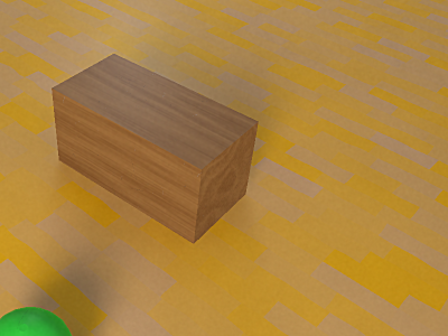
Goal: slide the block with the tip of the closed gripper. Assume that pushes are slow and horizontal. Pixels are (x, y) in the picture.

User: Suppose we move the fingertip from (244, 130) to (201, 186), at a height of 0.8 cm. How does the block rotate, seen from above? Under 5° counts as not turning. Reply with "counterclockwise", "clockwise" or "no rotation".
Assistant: clockwise
